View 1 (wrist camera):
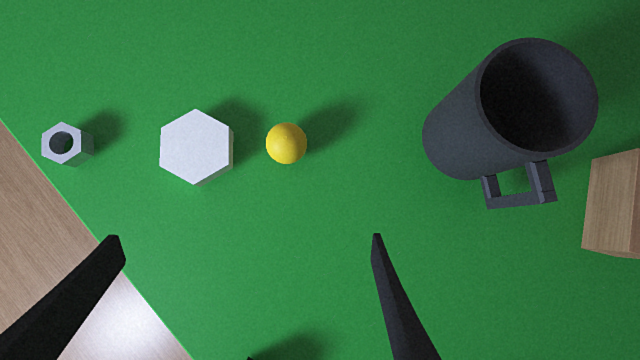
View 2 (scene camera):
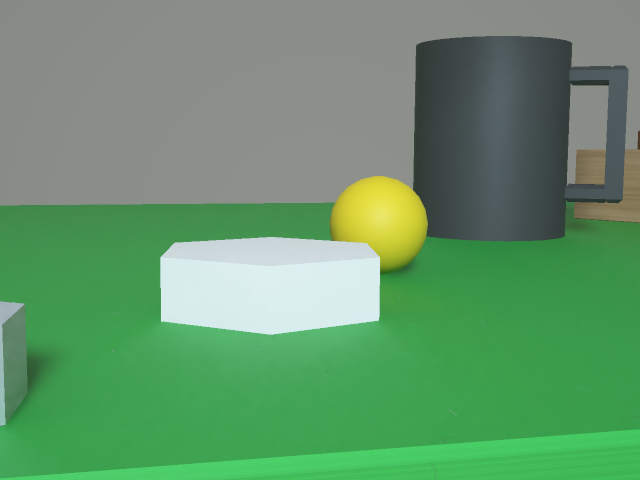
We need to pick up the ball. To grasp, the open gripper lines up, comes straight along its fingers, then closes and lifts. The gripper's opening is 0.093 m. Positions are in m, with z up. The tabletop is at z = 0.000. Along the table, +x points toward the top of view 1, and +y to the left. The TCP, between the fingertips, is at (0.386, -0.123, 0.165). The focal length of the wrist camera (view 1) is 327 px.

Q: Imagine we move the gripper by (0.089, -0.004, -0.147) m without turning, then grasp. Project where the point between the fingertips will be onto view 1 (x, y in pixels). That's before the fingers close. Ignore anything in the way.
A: (288, 131)

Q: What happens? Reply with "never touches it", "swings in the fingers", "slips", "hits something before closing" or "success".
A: success
